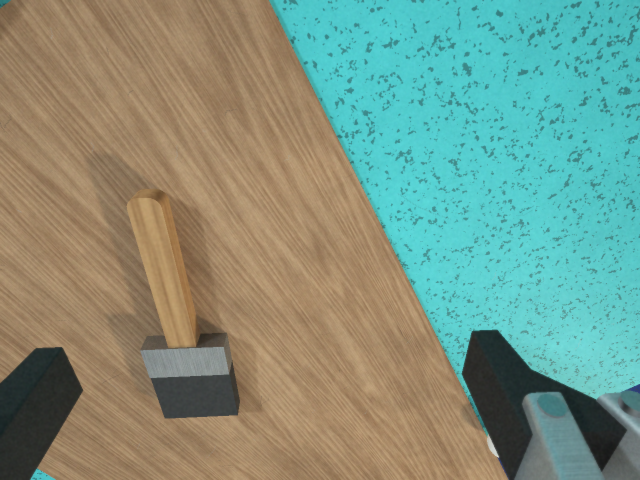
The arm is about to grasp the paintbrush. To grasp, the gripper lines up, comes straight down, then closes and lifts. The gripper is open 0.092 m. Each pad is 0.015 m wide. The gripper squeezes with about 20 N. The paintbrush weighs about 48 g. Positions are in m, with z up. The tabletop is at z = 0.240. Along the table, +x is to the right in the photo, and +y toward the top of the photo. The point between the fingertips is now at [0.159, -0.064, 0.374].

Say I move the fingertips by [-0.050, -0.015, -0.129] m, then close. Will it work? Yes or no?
Yes

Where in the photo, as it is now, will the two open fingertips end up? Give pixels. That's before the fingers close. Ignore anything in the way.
[109, 200] and [282, 195]

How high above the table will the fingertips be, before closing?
0.005 m
